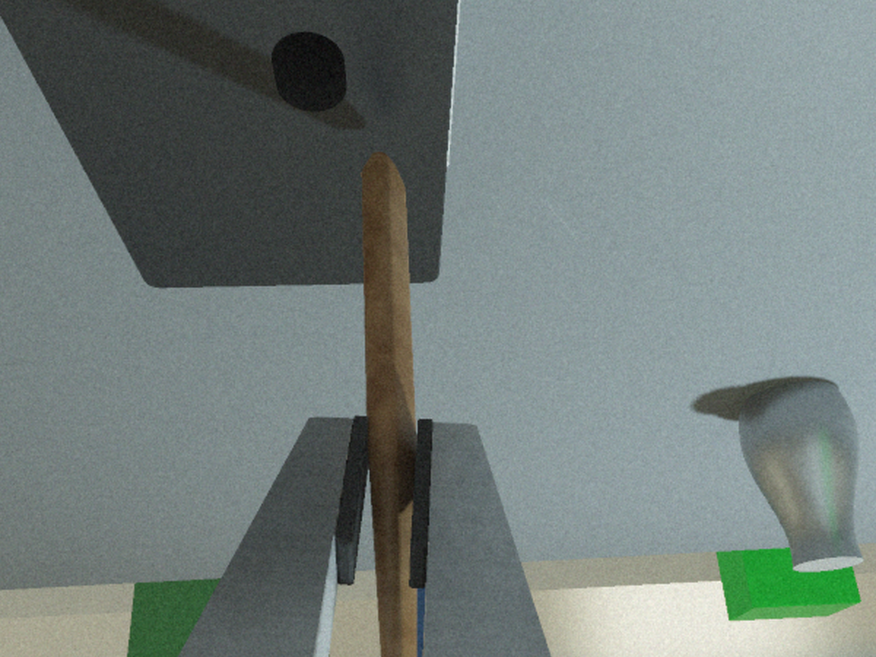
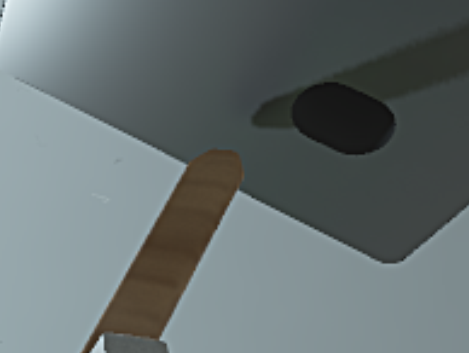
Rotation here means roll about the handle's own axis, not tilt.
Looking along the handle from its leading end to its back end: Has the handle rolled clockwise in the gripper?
Yes
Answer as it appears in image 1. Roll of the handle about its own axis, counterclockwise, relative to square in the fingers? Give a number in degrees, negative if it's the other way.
27
